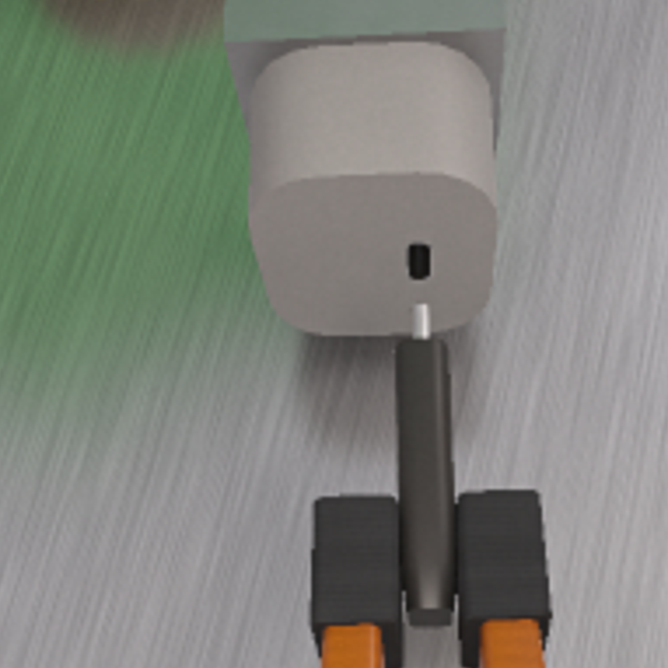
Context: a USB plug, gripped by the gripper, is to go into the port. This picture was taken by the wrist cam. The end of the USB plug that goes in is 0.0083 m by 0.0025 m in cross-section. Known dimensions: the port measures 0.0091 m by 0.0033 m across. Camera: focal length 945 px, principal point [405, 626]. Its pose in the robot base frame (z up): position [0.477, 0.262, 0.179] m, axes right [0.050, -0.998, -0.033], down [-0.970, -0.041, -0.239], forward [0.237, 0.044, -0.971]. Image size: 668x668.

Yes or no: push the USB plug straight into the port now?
Yes. It's lined up and straight, so guide it straight in.
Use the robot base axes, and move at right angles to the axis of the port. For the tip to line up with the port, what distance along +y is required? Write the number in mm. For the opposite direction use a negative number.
0.0
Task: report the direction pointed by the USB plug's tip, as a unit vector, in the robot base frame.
[1.00, 0.08, 0.00]
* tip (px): [420, 318]
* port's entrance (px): [419, 261]
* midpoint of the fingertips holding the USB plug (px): [427, 525]
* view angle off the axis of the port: 55 degrees
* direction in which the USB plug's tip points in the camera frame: [-0.03, -0.97, 0.24]
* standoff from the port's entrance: 9.4 mm
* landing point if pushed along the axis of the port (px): [418, 261]
